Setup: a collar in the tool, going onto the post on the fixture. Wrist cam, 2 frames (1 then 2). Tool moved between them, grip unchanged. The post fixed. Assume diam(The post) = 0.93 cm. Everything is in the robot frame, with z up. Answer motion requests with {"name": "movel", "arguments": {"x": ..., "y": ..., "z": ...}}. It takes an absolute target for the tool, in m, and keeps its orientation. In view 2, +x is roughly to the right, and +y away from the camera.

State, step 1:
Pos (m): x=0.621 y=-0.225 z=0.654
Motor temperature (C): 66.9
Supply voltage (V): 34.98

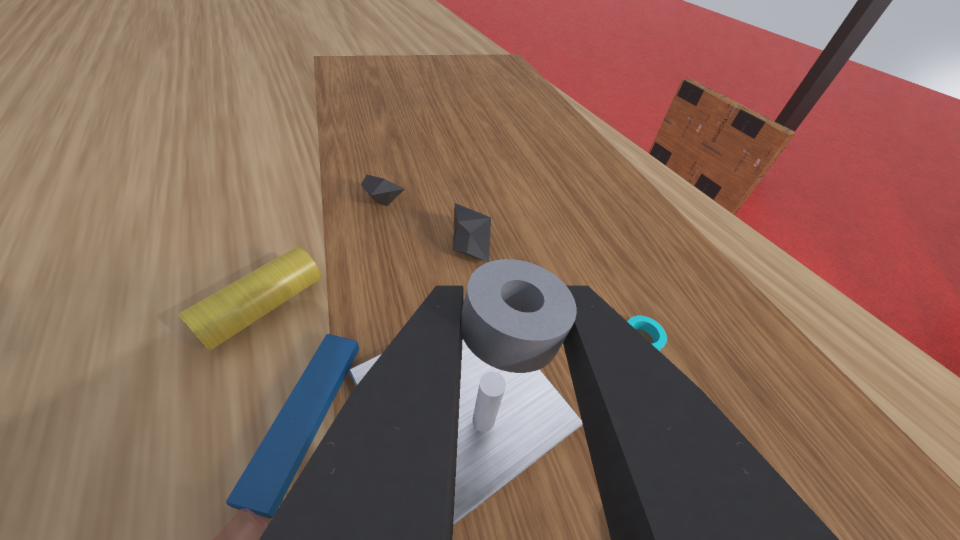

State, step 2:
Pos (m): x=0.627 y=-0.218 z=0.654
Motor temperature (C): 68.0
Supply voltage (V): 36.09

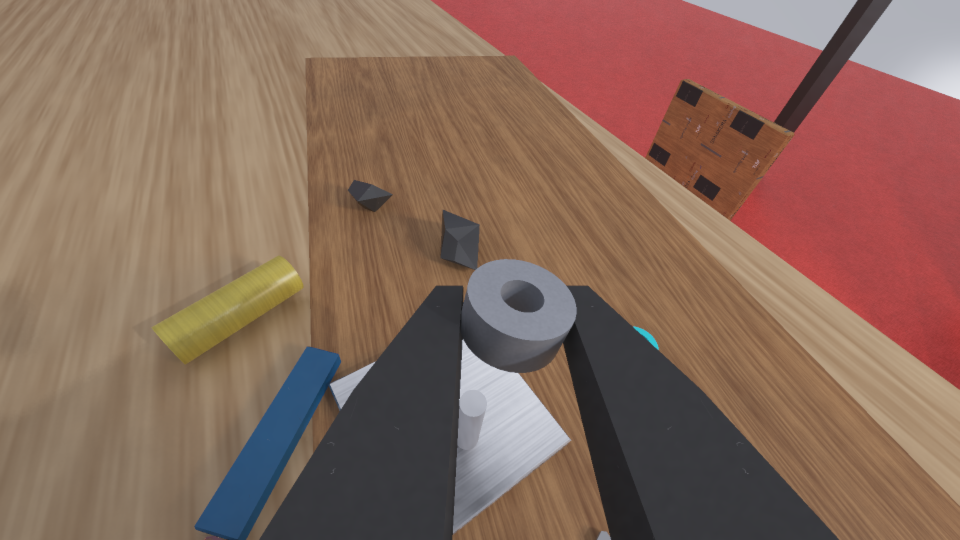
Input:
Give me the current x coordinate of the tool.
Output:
0.627 m
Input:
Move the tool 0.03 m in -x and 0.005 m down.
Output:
{"name": "movel", "arguments": {"x": 0.597, "y": -0.218, "z": 0.649}}
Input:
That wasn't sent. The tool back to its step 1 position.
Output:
{"name": "movel", "arguments": {"x": 0.621, "y": -0.225, "z": 0.654}}
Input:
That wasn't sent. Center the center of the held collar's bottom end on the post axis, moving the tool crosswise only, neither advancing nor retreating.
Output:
{"name": "movel", "arguments": {"x": 0.621, "y": -0.218, "z": 0.654}}
